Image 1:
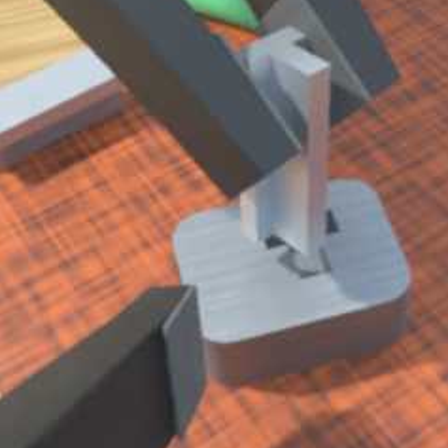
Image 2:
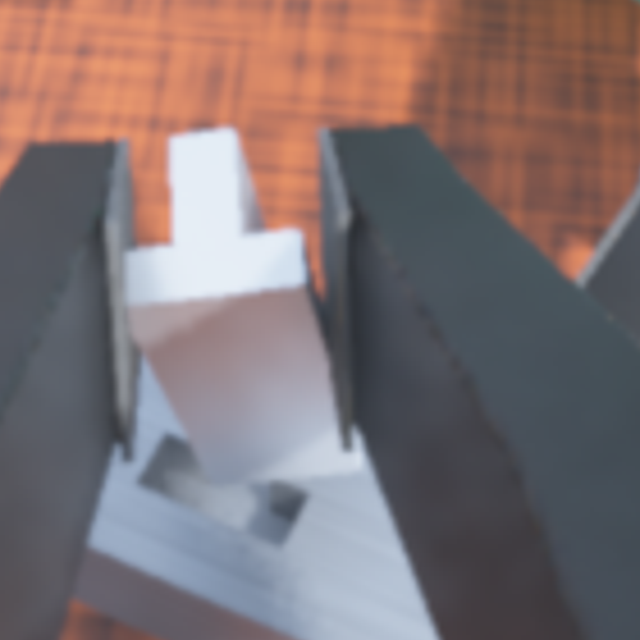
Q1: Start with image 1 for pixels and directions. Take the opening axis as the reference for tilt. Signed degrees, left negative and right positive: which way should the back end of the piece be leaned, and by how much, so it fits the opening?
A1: -3°
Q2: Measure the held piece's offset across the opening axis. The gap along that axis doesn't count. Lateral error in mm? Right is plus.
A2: -3 mm
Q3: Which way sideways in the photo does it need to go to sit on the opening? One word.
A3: right
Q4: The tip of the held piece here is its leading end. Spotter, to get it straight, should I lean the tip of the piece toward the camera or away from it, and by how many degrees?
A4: Away from the camera, 10°
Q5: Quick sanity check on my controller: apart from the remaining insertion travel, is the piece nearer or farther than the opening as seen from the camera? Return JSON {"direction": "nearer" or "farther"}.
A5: {"direction": "nearer"}
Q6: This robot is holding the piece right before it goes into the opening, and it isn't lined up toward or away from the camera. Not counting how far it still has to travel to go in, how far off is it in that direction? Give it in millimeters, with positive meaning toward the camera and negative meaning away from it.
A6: +3 mm
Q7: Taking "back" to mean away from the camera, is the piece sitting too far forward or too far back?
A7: too far forward
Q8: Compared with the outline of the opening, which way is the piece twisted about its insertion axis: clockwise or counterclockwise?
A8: It's twisted counterclockwise.
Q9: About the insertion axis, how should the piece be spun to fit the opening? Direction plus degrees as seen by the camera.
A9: CW 28°
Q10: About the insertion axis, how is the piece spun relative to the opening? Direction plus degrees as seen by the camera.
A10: CCW 28°
